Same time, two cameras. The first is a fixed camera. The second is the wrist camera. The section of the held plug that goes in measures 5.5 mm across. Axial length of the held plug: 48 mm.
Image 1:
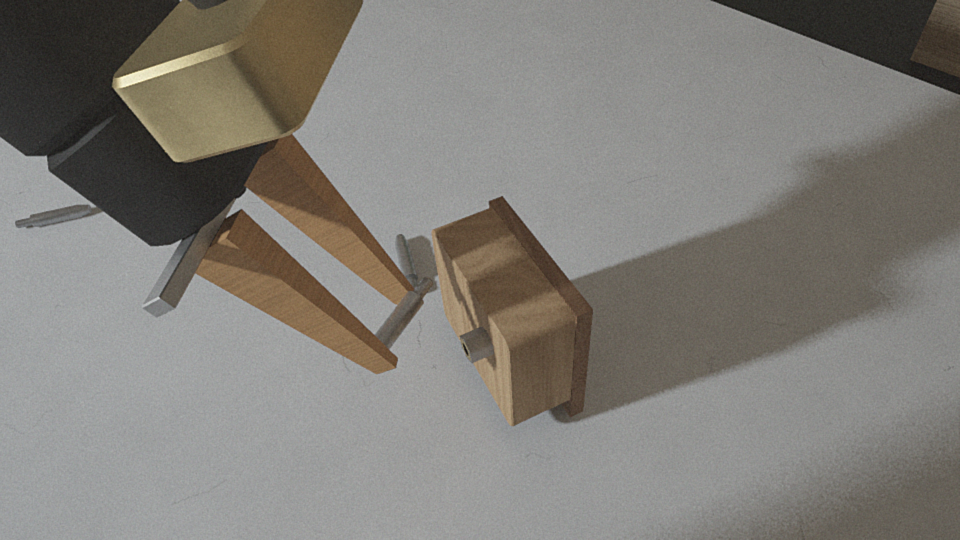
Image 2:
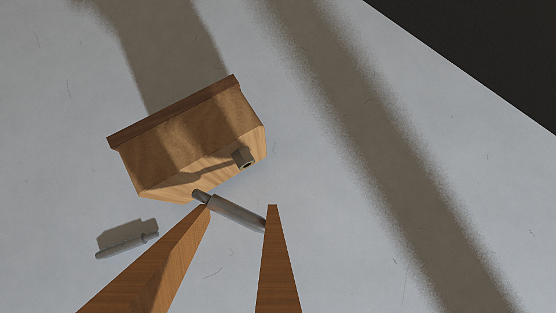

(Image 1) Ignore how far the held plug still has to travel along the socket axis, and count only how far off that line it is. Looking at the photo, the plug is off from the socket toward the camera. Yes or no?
No
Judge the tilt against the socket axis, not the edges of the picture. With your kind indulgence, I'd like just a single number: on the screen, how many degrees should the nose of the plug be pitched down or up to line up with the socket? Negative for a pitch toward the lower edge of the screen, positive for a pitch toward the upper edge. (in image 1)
-29°
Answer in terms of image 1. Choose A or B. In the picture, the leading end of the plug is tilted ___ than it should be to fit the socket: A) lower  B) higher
B
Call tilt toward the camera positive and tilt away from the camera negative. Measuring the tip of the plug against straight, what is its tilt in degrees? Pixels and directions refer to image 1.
-18°
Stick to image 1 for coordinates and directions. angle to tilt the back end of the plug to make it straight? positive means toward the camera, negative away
-18°
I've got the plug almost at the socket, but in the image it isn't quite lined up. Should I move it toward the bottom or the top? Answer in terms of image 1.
bottom
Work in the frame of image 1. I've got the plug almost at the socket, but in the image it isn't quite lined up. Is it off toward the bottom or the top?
top
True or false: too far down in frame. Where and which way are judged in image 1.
False
